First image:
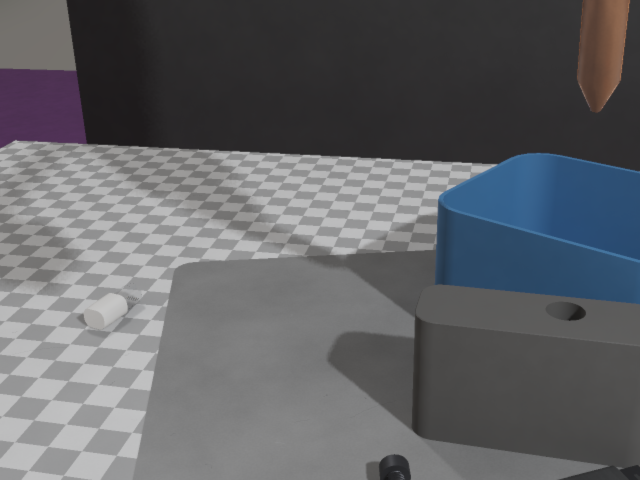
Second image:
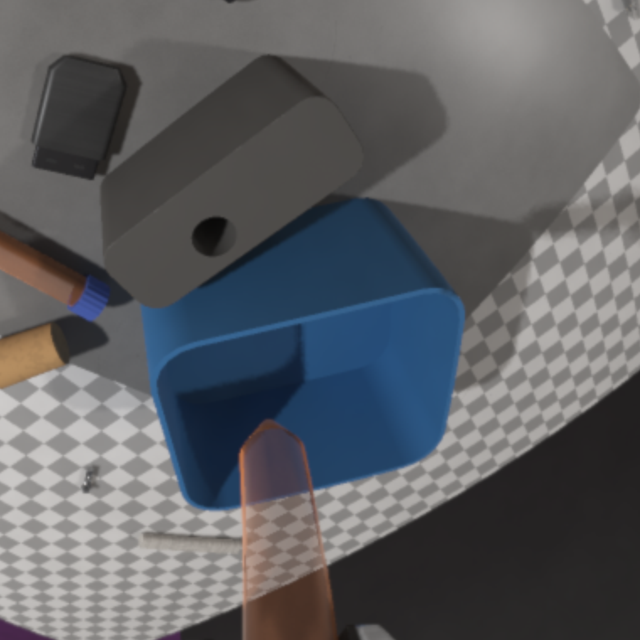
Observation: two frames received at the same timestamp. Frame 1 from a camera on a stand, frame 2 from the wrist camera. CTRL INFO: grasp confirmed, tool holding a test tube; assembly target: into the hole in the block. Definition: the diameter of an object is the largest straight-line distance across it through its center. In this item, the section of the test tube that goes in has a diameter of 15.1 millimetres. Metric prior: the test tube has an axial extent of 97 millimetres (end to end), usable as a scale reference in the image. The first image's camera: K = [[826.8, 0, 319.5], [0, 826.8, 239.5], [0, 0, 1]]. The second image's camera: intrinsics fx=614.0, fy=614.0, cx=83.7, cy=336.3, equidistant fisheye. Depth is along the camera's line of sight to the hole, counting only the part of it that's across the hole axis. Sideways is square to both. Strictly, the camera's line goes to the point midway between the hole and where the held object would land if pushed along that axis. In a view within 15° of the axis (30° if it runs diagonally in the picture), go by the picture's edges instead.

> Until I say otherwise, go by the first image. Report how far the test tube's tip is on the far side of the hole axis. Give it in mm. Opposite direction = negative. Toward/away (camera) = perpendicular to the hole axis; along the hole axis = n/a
3
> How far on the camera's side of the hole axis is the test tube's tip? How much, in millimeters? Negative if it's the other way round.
-3
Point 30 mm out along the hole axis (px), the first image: (573, 245)
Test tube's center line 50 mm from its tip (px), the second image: (284, 569)
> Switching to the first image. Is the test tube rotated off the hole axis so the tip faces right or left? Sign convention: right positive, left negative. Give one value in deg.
1
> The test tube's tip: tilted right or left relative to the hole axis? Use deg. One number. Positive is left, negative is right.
-1
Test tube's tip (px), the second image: (268, 425)
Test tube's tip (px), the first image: (595, 109)
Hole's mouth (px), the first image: (565, 311)
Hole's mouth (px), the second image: (214, 237)
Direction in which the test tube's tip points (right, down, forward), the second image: [0.19, -0.39, 0.90]
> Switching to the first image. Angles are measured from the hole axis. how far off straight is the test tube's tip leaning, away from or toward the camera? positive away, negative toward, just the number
+19°
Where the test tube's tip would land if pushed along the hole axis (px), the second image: (213, 246)
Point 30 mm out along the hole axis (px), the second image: (231, 285)
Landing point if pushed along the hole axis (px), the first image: (572, 308)
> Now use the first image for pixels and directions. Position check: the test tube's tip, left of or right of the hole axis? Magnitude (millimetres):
Right, 2 mm
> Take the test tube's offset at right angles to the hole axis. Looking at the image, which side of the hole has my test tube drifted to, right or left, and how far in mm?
Right, 2 mm
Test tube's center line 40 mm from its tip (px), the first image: (604, 11)
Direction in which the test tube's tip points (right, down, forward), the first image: [0.14, 0.73, 0.66]
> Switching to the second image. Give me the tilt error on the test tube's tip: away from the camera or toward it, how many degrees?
Away from the camera, 19°
